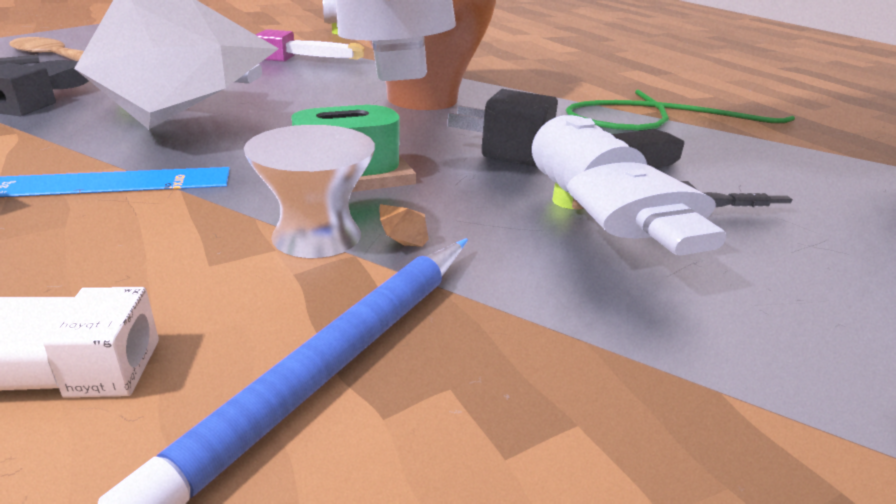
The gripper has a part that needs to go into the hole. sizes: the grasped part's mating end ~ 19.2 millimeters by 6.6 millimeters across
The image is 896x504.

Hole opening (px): (342, 114)
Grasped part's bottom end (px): (402, 75)
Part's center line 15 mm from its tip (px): (398, 38)
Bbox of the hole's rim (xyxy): [318, 110, 366, 118]
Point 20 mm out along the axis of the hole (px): (340, 63)
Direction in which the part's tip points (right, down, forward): [0.05, 0.71, 0.71]
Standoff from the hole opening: 17.1 mm
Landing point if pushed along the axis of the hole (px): (401, 118)
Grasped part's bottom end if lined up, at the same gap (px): (341, 71)
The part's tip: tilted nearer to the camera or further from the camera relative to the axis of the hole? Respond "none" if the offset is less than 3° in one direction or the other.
Further
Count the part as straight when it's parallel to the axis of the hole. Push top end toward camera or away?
away
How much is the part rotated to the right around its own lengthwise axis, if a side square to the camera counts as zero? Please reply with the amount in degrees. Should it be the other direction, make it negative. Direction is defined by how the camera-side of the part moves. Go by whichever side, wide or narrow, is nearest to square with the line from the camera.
-1
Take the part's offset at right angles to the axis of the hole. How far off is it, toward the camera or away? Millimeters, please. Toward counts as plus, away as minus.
+4.5 mm
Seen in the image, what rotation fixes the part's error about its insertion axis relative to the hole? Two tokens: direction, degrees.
anticlockwise 18
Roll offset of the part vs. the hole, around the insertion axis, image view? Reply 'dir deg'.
cw 18
